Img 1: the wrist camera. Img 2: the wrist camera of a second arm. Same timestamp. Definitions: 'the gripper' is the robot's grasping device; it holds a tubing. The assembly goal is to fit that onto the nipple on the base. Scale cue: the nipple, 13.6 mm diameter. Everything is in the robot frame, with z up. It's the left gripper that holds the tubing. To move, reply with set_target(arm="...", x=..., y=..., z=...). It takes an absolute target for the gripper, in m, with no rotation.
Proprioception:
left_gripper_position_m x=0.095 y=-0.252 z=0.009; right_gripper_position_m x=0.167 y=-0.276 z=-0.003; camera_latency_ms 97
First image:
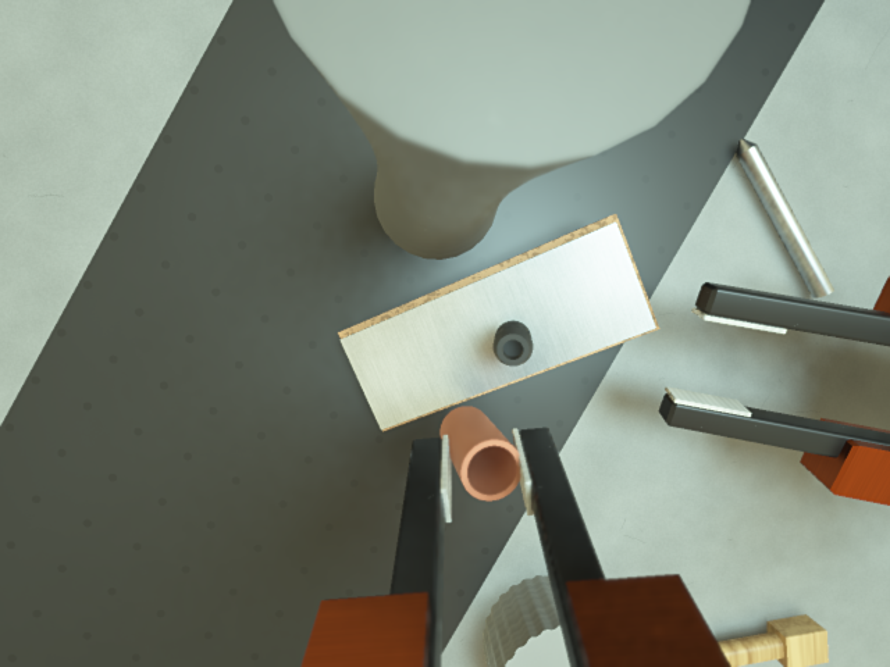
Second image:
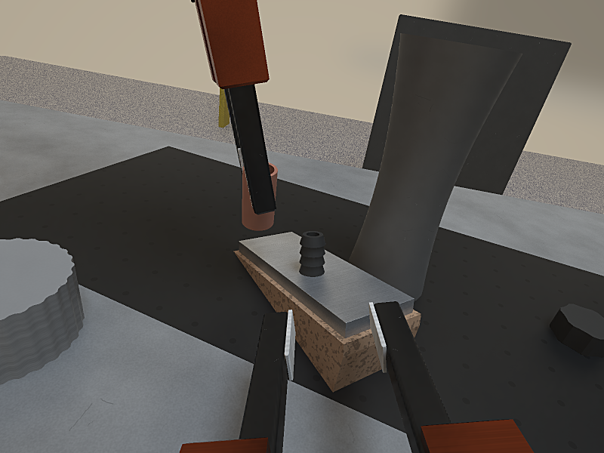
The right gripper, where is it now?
x=0.167 y=-0.276 z=-0.003
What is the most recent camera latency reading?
97 ms
